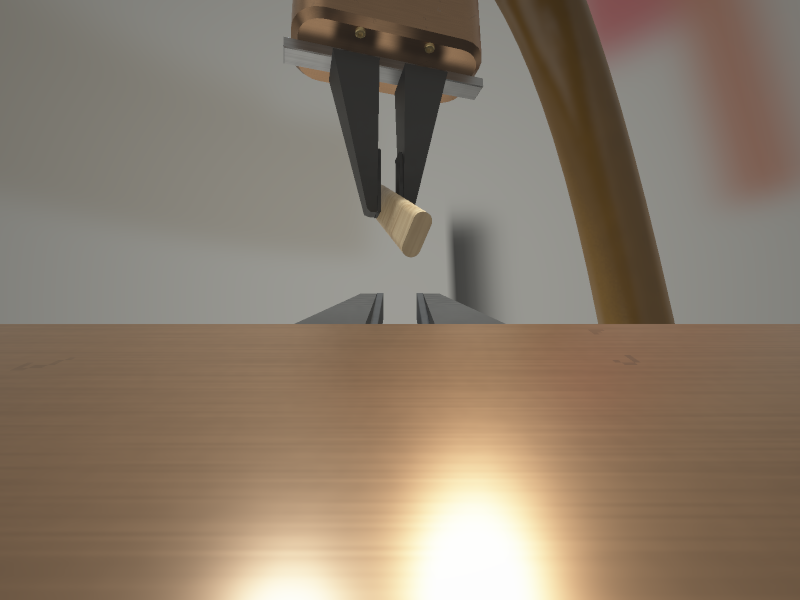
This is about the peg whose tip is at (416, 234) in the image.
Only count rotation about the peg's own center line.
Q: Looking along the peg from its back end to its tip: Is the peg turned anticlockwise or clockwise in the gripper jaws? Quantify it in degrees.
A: 15 deg anticlockwise
